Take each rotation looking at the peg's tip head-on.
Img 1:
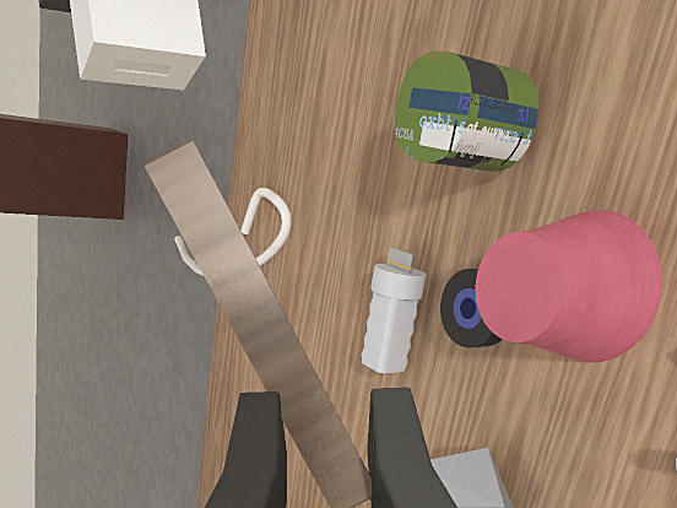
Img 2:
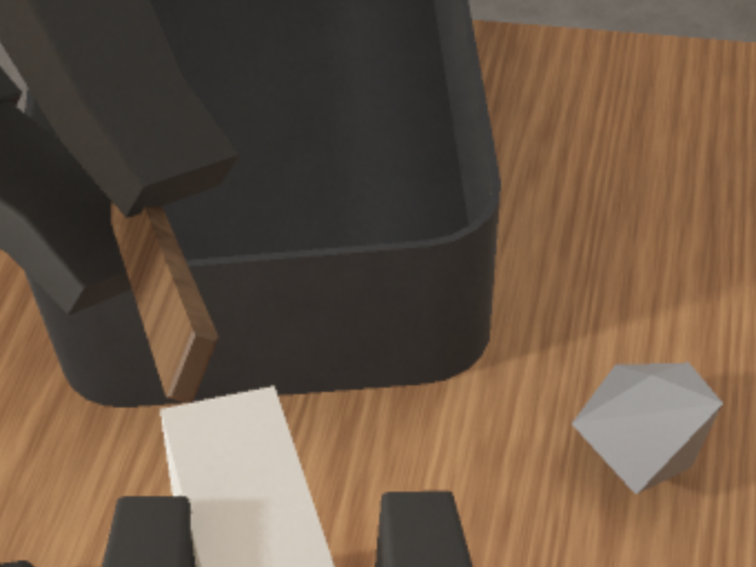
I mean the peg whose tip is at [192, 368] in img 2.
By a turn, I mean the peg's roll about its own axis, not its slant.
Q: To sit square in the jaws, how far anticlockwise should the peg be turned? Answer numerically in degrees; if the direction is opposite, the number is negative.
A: -4
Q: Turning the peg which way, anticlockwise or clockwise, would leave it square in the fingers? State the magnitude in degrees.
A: clockwise, 4°
